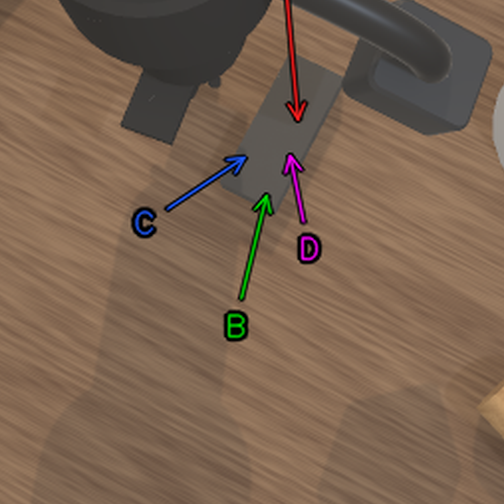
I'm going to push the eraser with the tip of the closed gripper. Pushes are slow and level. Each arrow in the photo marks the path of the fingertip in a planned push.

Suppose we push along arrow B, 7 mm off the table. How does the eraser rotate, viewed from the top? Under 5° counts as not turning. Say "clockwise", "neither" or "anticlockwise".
neither

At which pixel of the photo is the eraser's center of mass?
(282, 132)

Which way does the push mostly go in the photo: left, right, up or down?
up

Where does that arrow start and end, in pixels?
From (241, 298) to (266, 195)
